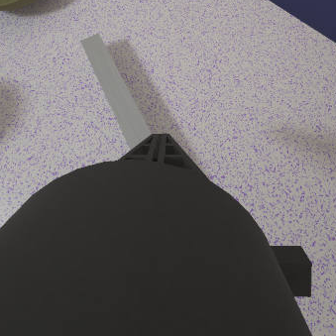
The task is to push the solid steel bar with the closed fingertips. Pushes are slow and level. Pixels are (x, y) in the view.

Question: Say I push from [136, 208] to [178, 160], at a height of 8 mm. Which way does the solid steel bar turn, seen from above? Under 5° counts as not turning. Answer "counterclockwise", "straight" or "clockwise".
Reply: counterclockwise
